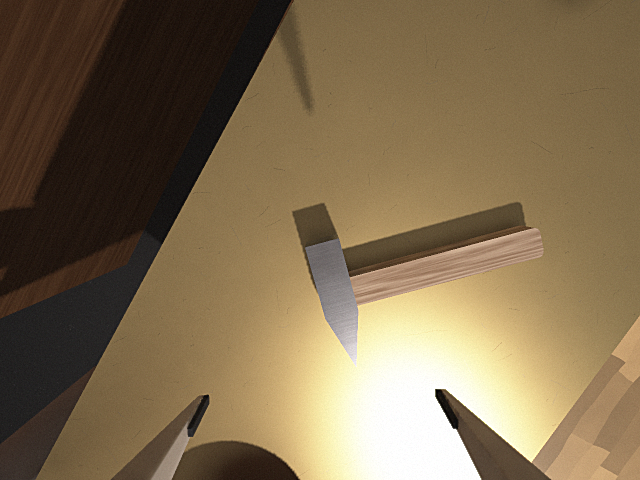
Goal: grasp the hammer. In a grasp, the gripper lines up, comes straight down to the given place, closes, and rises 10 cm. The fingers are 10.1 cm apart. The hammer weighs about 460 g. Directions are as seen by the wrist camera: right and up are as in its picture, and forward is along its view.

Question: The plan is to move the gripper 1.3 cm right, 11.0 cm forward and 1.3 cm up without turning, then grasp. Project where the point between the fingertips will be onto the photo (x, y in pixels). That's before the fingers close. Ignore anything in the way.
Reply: [338, 316]

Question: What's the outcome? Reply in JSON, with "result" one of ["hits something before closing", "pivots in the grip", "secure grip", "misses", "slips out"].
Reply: {"result": "misses"}
